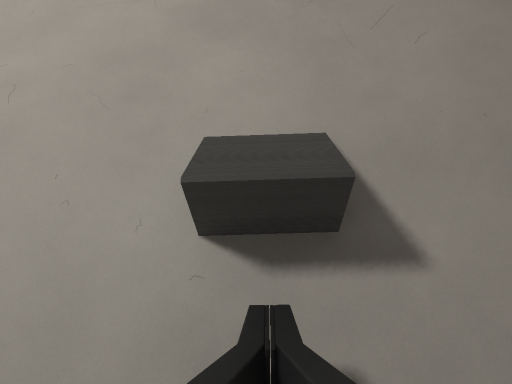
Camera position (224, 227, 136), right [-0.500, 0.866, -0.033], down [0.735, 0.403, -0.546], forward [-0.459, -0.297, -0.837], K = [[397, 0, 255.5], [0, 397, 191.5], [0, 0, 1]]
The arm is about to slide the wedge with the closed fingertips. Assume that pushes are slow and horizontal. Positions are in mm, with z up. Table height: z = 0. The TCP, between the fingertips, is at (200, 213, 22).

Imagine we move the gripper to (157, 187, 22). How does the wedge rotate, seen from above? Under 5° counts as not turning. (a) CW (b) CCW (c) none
c

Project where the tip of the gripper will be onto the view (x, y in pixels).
(264, 181)

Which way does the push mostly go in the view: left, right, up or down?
up

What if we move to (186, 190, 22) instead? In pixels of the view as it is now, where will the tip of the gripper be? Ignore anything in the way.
(229, 253)

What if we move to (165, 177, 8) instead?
(231, 208)

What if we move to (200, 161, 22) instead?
(125, 247)

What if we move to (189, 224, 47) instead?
(332, 283)
